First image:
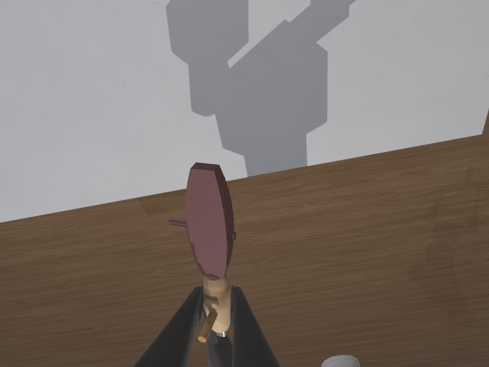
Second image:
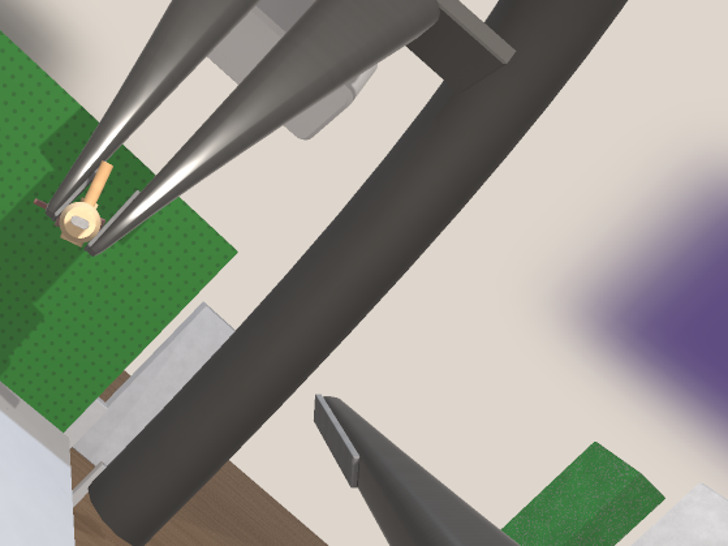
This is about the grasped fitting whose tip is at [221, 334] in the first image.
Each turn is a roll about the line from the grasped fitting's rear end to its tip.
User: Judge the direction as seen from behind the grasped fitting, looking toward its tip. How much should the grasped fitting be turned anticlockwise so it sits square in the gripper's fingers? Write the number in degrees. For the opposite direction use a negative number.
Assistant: 17
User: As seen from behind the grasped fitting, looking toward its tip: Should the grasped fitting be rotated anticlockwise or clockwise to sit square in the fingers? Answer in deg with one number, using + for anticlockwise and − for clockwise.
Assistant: 17
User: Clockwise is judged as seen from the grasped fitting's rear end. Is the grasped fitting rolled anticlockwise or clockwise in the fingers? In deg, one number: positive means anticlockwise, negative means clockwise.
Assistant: -17
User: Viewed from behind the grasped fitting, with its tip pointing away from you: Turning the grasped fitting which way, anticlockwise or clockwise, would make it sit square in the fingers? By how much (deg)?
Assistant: 17 degrees anticlockwise
